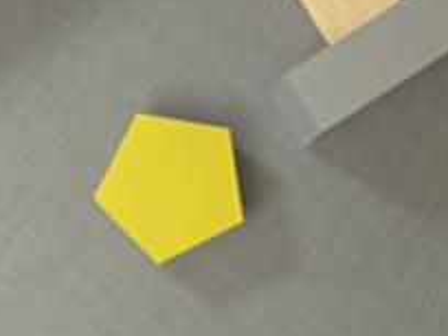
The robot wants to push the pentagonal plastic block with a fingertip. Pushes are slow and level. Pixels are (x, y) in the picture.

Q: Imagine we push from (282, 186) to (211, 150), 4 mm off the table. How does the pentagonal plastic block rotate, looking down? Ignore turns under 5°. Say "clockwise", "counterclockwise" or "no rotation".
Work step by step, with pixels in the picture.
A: In the picture, it goes mostly left.
The center of mass is at (171, 187).
The push's line passes above the center of mass.
Pushing left, above the center of mass, turns it counterclockwise.
Answer: counterclockwise
